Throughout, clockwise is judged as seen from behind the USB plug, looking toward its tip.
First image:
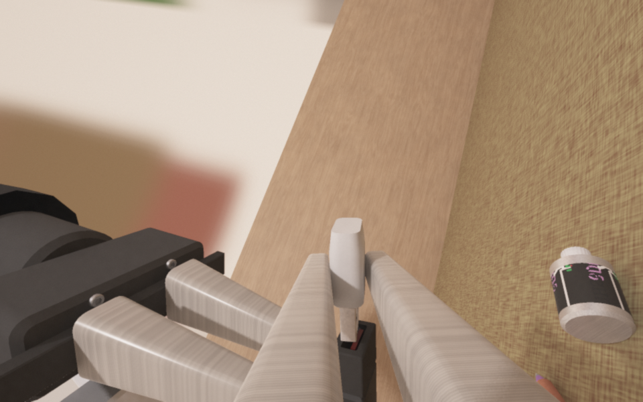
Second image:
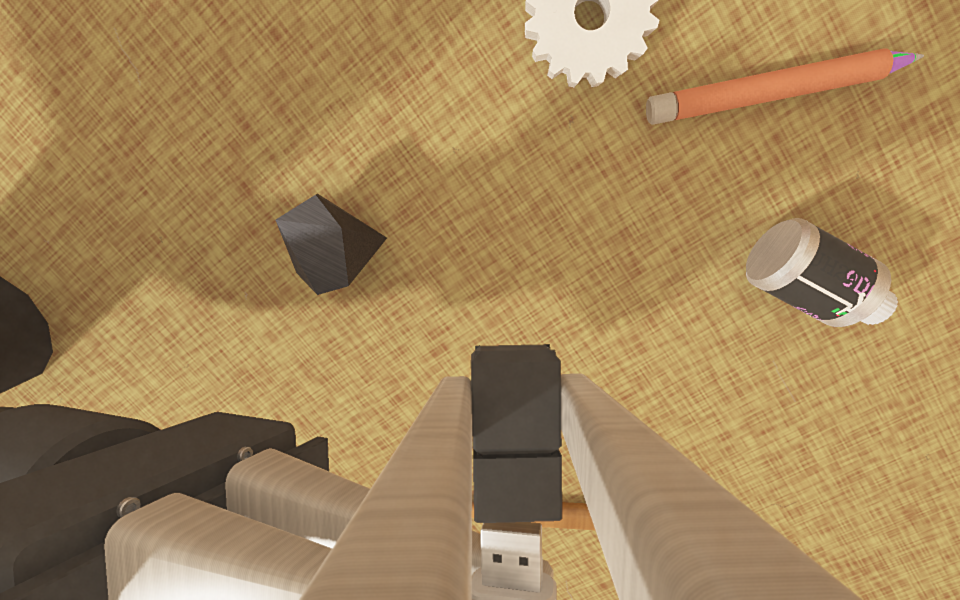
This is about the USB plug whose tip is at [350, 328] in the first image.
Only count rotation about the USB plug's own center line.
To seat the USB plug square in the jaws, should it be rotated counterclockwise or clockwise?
counterclockwise

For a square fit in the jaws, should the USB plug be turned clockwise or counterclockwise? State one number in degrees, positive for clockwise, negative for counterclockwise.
-11
